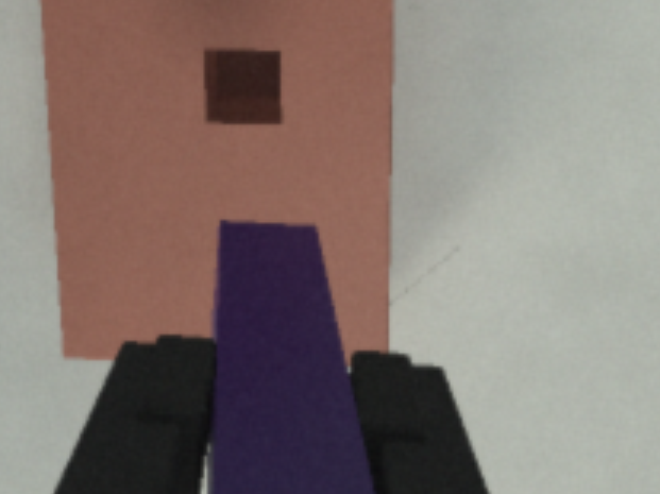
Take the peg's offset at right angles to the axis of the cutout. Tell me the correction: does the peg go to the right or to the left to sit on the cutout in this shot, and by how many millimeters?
To the left, 10.7 millimeters
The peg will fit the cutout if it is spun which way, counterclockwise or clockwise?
counterclockwise
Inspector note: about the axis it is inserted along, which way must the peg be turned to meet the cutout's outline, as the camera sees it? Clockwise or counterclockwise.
counterclockwise
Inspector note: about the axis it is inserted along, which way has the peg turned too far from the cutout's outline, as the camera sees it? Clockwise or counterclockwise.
clockwise
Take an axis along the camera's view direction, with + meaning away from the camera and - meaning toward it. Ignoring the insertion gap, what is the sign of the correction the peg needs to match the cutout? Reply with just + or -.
-
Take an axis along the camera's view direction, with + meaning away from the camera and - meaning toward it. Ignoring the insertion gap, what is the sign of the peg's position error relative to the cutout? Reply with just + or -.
+
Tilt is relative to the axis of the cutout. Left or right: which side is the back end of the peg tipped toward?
Right
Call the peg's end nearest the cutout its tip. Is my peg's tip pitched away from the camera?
Yes.
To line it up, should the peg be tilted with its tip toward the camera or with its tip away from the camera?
Tilt it 3° with its tip toward the camera.
